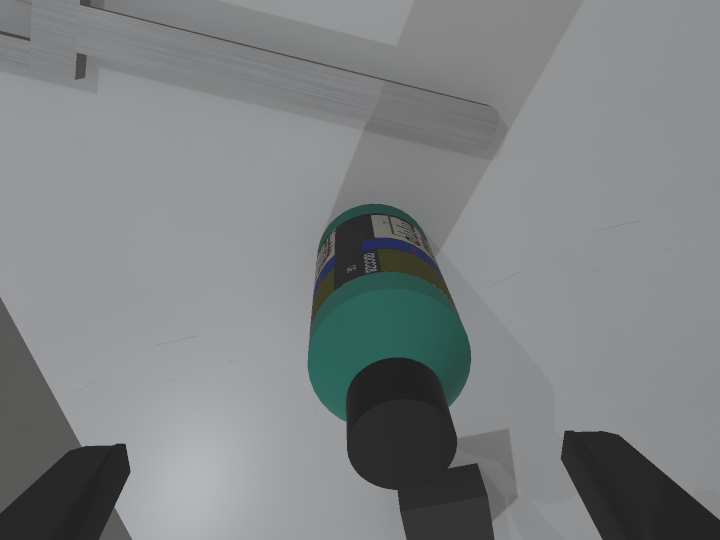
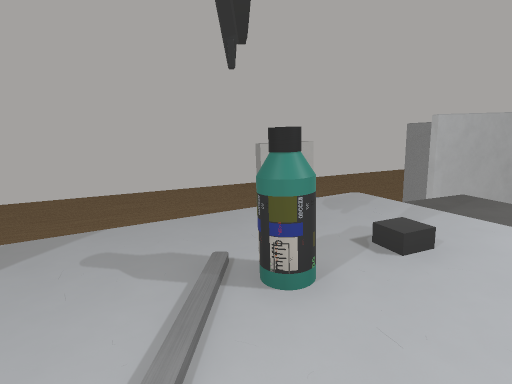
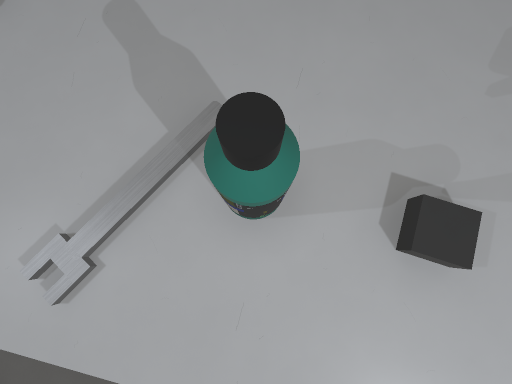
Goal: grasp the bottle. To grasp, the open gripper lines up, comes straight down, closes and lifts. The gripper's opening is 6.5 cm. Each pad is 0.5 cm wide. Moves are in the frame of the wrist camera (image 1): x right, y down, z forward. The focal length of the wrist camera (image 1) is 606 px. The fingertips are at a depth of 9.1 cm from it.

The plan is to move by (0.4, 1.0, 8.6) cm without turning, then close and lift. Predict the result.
It's held firmly, and lifts cleanly.
